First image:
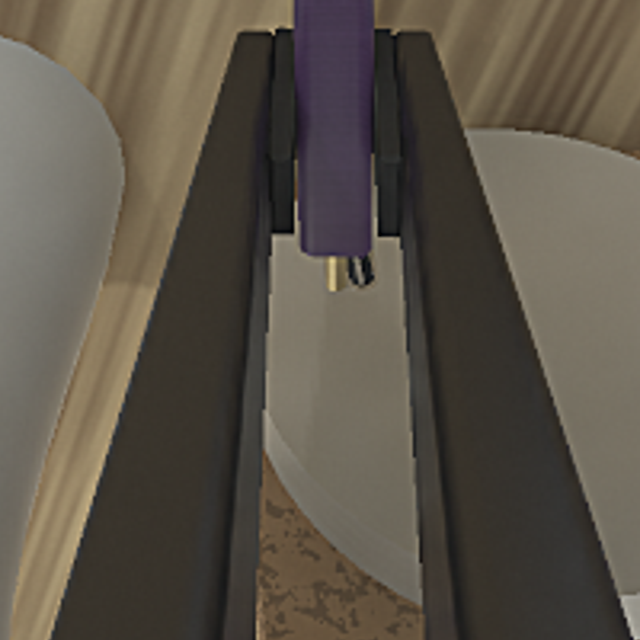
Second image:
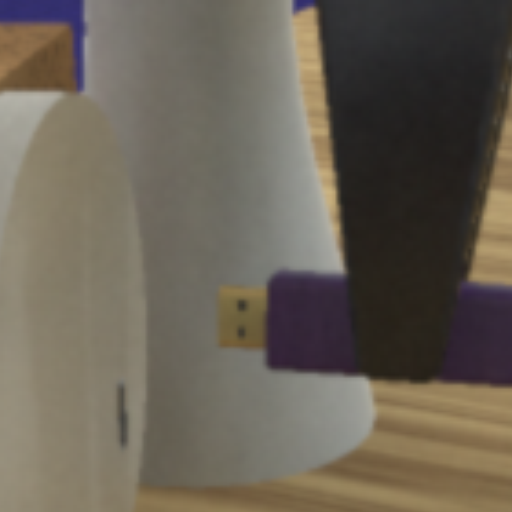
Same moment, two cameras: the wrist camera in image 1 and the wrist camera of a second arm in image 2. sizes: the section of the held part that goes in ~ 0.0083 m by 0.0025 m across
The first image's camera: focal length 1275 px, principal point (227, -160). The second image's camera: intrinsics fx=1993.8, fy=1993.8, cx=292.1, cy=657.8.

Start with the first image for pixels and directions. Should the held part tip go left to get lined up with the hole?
No

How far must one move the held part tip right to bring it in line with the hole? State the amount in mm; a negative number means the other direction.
2.7
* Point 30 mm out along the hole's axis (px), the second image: (340, 425)
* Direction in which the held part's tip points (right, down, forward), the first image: [0.04, 0.90, 0.44]
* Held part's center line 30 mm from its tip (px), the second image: (442, 331)
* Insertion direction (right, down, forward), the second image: [-0.98, -0.07, 0.16]

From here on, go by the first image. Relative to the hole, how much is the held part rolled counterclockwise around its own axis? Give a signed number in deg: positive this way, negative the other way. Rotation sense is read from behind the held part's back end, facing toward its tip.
-9
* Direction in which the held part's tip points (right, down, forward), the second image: [-0.99, -0.09, 0.14]
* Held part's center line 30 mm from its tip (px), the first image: (334, 56)
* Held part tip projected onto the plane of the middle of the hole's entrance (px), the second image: (125, 311)
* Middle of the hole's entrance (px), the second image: (122, 415)

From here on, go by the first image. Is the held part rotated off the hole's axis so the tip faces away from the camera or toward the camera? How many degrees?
Toward, 2 degrees

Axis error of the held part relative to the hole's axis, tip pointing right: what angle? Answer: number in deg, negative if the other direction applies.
1

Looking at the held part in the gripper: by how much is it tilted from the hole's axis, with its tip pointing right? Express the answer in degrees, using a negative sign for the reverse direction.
1
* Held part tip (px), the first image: (336, 266)
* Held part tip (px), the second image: (219, 315)
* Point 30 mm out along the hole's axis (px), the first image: (359, 78)
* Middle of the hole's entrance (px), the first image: (357, 259)
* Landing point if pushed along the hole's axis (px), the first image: (335, 343)

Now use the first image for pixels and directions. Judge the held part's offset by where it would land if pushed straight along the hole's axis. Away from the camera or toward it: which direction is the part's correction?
Away from the camera.
